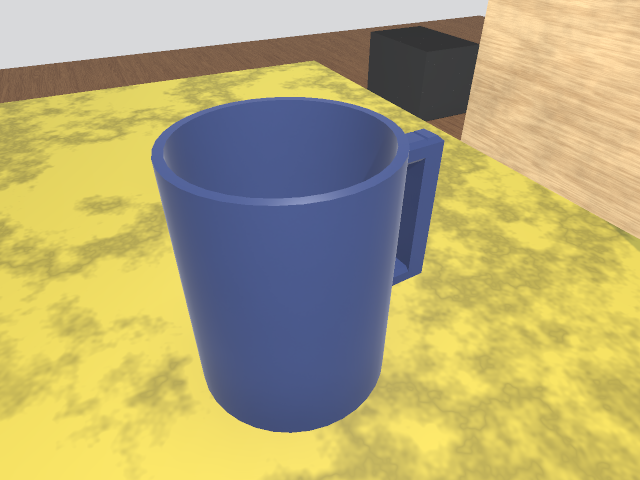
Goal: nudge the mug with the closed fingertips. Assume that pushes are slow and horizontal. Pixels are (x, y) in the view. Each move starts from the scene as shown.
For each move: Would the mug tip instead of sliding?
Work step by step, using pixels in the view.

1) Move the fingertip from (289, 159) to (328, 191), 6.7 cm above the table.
Center of mass: (303, 270)
The push is 6.7 cm up, and the edge of the base is 4.1 cm past the center of mass.
Tipping takes table friction over about 0.6, and most tables have less.
Answer: No

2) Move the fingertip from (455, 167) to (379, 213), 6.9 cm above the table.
Center of mass: (303, 270)
The push is 6.9 cm up, and the edge of the base is 4.6 cm past the center of mass.
Tipping takes table friction over about 0.7, and most tables have less.
Answer: No
